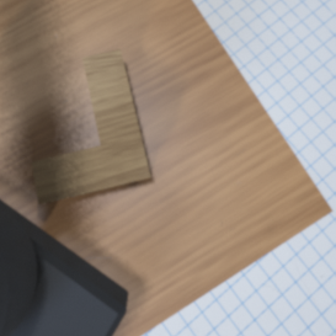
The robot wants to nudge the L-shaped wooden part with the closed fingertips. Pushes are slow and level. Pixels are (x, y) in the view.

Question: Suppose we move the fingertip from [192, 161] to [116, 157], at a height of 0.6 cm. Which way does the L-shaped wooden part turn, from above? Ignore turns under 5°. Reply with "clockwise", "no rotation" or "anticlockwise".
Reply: clockwise
